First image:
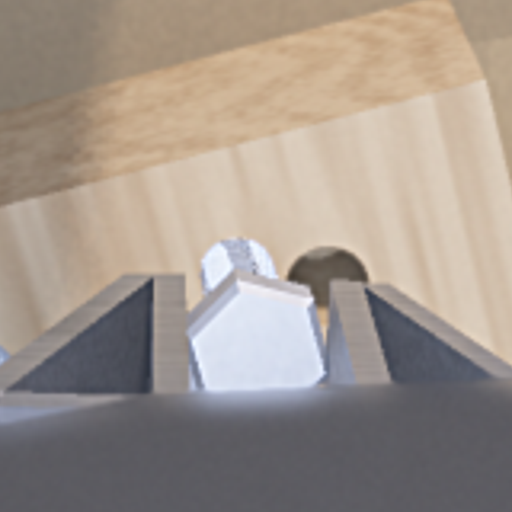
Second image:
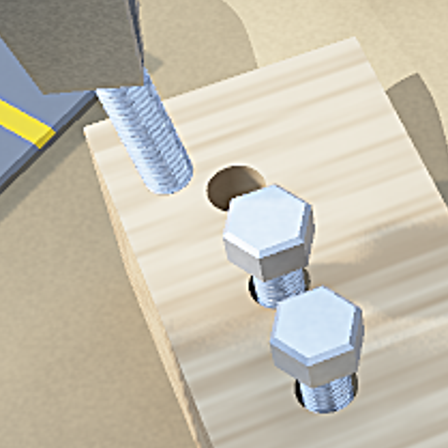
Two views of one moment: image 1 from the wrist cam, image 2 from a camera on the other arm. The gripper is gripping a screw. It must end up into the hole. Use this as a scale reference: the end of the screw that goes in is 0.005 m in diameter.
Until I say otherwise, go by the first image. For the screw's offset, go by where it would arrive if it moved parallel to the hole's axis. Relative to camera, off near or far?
Near

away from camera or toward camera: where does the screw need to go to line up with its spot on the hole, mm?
away from camera, 6.2 mm

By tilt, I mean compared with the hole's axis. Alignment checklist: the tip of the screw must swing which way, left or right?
right

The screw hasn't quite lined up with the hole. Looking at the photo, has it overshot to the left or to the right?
It has overshot to the left.

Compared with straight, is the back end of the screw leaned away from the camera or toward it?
Toward the camera

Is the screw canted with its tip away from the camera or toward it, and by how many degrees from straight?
Tip away from the camera, 8.7°

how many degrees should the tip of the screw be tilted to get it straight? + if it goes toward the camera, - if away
+8.7°
